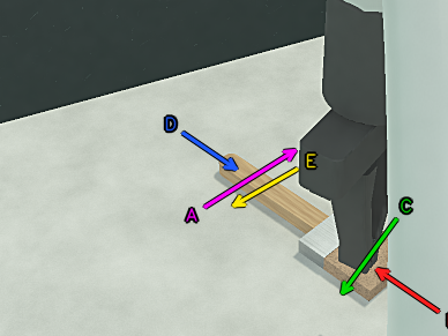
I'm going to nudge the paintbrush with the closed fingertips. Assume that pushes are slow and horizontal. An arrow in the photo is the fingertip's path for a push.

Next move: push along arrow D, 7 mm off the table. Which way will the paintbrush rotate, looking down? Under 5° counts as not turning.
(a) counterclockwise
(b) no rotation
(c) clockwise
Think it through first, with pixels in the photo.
The push goes from (183, 133) to (235, 168).
In the photo, it goes mostly right.
The center of mass is at (323, 229).
The push's line passes through the center of mass.
Pushing right, through the center of mass, slides it with almost no turn.
Answer: b
